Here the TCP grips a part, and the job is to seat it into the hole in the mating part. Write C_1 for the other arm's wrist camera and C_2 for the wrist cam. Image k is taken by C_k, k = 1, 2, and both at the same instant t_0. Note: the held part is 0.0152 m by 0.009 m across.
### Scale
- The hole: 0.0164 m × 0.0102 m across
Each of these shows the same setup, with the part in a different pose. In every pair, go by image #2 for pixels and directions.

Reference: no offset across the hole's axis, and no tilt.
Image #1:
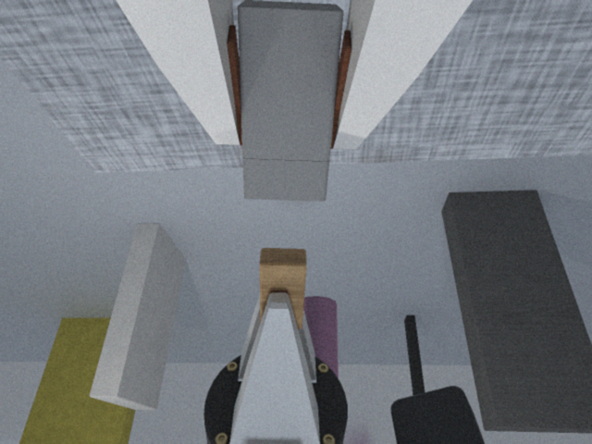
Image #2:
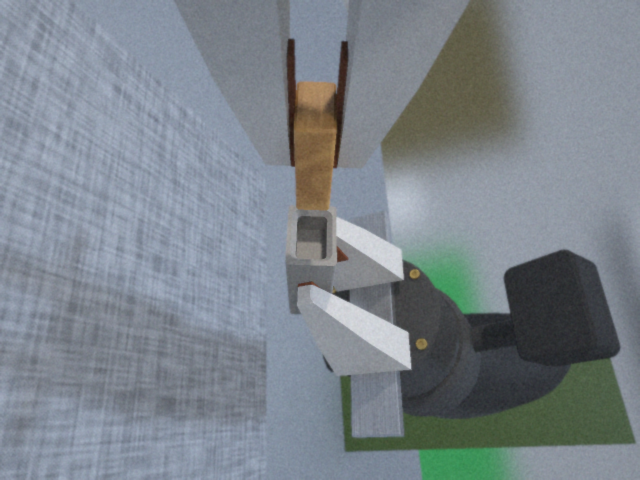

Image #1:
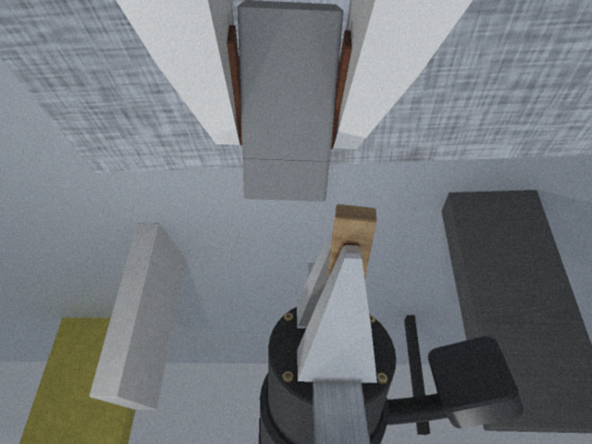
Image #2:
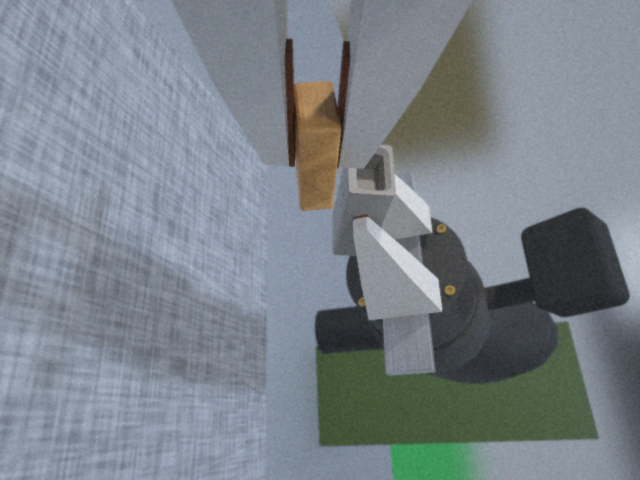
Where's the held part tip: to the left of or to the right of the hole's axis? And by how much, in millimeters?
Left, 16.0 mm
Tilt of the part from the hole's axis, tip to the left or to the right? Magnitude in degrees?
Right, 4°
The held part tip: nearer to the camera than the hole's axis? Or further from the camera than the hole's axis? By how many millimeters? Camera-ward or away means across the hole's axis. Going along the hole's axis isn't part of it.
Nearer, 30.0 mm
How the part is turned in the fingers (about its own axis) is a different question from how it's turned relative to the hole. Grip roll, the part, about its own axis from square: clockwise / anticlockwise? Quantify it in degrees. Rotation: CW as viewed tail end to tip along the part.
Anticlockwise, 8°
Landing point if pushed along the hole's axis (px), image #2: [308, 227]

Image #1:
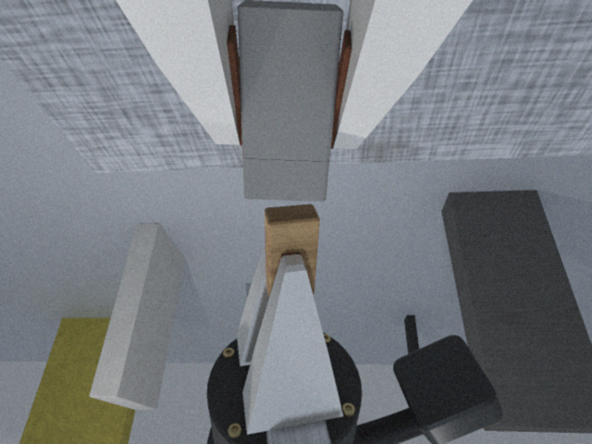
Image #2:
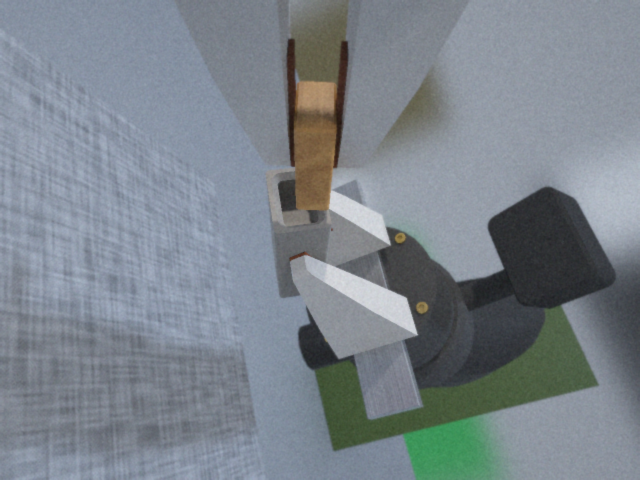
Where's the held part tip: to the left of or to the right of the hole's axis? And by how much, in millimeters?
Right, 4.4 mm
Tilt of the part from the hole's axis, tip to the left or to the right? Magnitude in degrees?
Right, 1°
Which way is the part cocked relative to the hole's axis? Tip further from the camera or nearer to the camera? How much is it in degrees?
Further, 1°
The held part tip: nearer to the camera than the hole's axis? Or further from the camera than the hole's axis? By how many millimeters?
Nearer, 1.3 mm
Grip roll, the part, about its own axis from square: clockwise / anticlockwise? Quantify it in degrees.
0°
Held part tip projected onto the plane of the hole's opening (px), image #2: [312, 201]

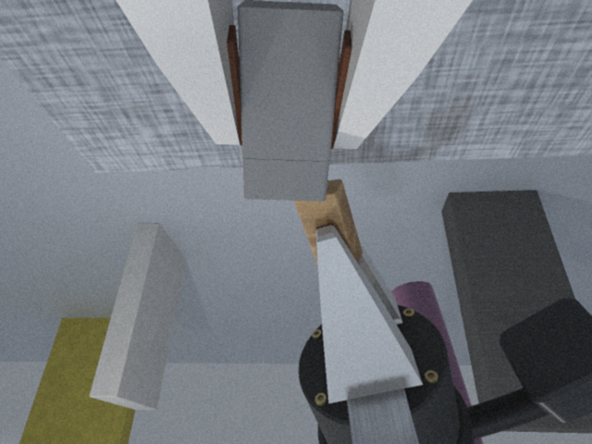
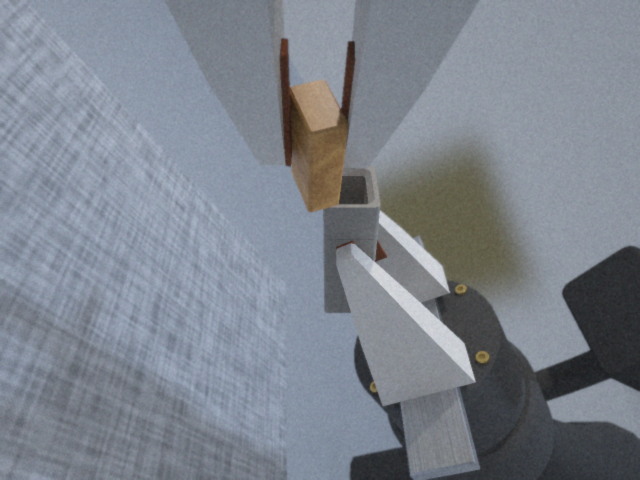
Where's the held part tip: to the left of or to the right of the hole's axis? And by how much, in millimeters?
Left, 10.3 mm
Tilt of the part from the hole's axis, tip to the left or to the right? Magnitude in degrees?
Left, 3°
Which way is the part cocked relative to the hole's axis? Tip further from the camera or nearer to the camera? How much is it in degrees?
Further, 20°
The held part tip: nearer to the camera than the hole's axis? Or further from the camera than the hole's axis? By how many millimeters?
Nearer, 10.2 mm
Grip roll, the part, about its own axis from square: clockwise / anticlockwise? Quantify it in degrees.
Anticlockwise, 21°
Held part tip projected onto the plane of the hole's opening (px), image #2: [315, 204]
